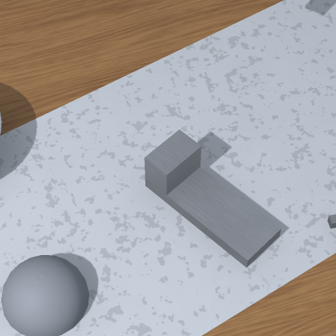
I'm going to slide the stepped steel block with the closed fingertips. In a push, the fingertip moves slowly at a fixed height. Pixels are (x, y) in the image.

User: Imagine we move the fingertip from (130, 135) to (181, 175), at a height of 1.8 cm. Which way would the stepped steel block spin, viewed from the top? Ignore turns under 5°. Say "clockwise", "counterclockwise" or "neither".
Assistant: neither
